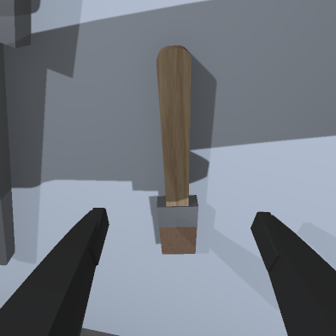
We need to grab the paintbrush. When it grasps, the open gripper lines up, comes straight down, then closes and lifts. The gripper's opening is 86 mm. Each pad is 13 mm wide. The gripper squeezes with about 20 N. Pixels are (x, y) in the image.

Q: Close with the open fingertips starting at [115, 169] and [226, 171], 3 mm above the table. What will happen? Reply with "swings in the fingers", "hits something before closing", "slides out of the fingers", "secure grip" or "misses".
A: secure grip
